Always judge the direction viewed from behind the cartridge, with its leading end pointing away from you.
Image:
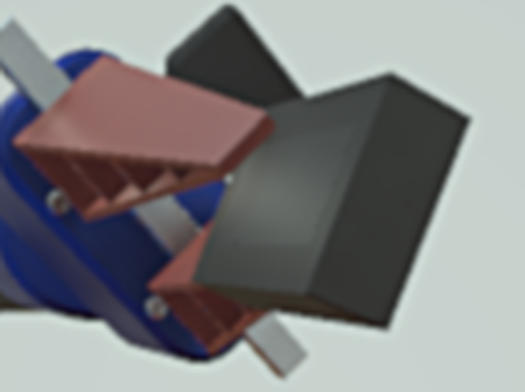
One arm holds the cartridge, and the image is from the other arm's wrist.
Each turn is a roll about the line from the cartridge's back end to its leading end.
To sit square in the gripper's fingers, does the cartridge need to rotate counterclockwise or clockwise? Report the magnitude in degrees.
Counterclockwise, 24°
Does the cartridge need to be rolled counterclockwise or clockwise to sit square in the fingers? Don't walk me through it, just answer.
Counterclockwise
